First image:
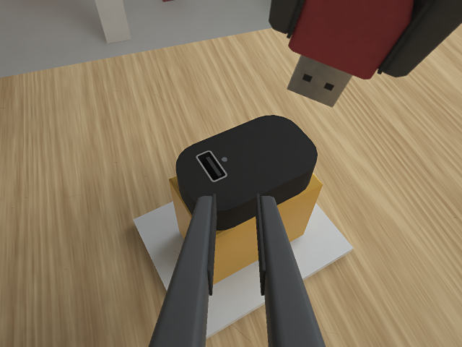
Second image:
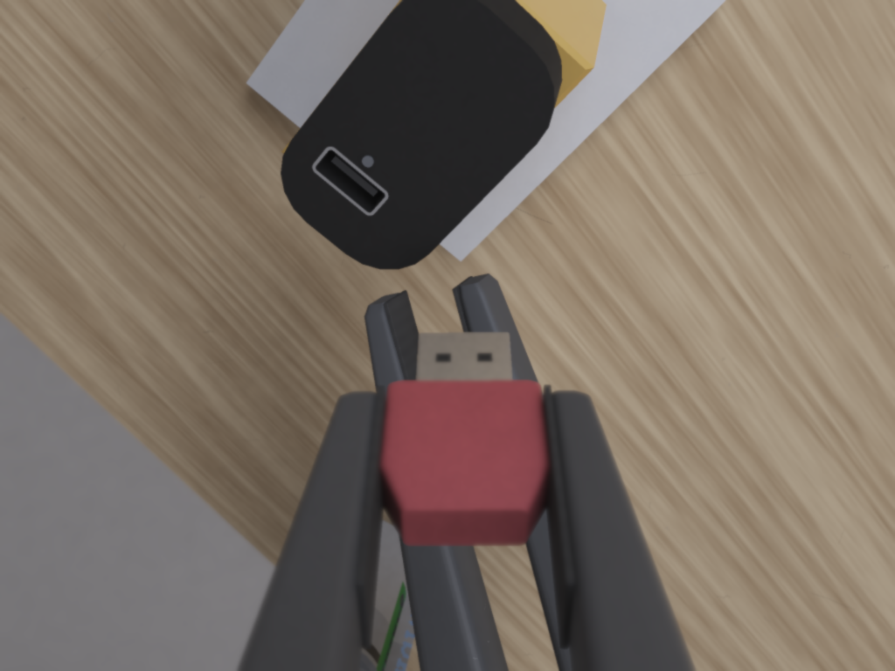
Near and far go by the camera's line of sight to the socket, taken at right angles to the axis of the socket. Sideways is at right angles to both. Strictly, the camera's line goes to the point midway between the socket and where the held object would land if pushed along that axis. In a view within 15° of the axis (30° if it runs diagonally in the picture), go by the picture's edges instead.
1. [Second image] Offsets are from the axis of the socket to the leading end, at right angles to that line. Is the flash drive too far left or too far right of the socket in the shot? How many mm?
Right, 26 mm
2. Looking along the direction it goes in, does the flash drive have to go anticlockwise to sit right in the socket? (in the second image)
No
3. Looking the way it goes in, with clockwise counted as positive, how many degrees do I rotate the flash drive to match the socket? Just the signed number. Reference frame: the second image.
+40
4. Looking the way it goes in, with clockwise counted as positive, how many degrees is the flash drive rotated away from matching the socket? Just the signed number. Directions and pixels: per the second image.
-40
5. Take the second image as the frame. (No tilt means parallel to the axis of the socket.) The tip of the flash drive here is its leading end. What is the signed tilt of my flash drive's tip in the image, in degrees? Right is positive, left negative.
-11°
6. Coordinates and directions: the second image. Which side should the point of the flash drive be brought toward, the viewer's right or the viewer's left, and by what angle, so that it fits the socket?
The viewer's right, 11°
